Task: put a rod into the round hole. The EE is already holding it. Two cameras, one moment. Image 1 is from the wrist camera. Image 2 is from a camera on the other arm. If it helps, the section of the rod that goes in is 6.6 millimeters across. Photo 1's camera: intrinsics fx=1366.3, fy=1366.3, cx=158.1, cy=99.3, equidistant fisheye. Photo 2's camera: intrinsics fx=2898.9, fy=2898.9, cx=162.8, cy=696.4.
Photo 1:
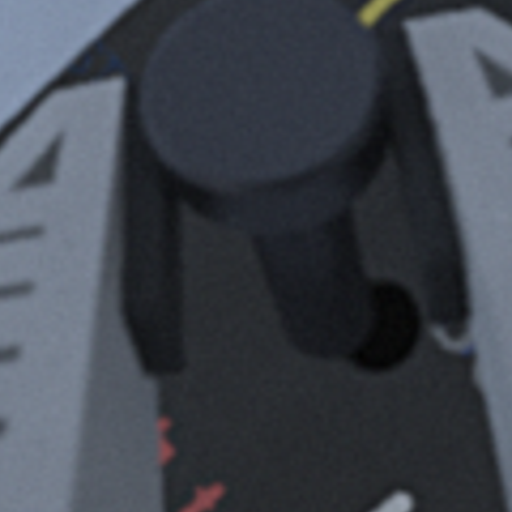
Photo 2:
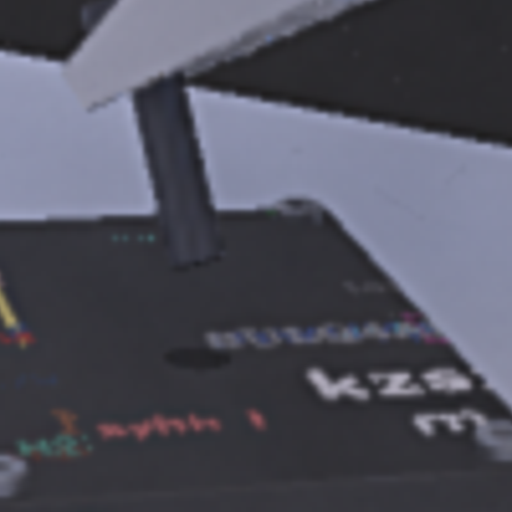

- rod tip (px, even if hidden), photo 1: (328, 319)
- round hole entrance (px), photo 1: (373, 325)
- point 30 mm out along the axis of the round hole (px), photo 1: (278, 296)
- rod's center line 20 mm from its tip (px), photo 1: (290, 186)
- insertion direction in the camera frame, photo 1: [0.34, 0.21, 0.92]
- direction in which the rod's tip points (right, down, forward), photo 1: [0.22, 0.53, 0.82]
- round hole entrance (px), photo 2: (197, 358)
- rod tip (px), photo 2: (198, 263)
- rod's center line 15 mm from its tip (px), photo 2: (168, 135)
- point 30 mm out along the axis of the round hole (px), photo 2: (204, 109)
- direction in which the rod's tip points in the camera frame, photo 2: [0.23, 0.95, 0.21]
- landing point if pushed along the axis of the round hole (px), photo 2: (195, 361)
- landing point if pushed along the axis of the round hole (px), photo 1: (360, 328)
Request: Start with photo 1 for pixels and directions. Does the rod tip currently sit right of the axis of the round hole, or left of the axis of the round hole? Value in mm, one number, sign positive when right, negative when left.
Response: -1.0
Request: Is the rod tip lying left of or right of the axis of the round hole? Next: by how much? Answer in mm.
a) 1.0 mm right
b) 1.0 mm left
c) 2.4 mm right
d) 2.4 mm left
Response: b
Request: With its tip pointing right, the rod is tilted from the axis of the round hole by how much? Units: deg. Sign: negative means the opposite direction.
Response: -6
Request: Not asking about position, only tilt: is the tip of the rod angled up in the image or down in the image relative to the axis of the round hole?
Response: down
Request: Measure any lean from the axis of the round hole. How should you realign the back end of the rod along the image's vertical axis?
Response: Tilt it down
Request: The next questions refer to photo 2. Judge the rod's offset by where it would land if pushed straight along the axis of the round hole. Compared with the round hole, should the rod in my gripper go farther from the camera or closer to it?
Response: It should go farther from the camera.
